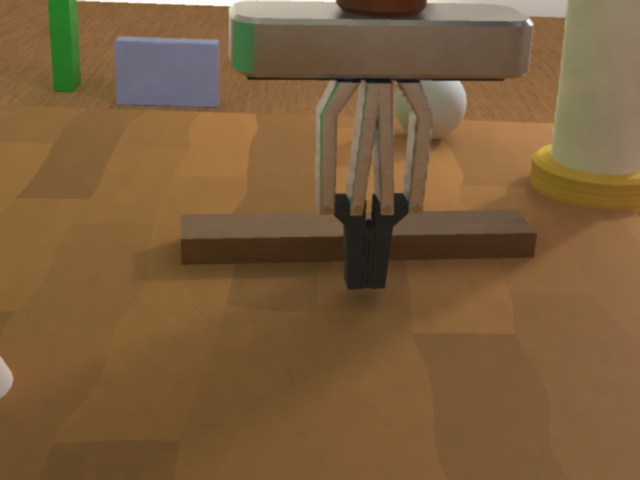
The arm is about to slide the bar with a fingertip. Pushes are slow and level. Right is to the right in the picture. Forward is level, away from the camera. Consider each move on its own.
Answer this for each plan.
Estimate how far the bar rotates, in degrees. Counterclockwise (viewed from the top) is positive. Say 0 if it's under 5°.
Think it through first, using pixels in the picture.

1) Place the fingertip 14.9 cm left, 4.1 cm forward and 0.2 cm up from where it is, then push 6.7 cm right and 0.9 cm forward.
Center of mass: [357, 235]
Path: [96, 241] to [216, 239]
The line of the push goes through the center of mass.
That leaves almost no lever to turn it.
Answer: 0

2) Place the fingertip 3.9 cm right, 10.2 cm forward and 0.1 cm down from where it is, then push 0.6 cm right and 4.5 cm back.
Center of mass: [357, 235]
Path: [420, 218] to [437, 246]
Looking along the push, its line passes 4.6 cm left of the center of mass.
Pushing on the left turns it clockwise.
Answer: -18

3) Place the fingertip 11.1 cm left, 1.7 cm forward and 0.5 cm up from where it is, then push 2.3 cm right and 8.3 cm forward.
Center of mass: [357, 235]
Path: [157, 255] to [214, 202]
Looking along the push, its line passes 9.4 cm left of the center of mass.
Pushing on the left turns it clockwise.
Answer: -29
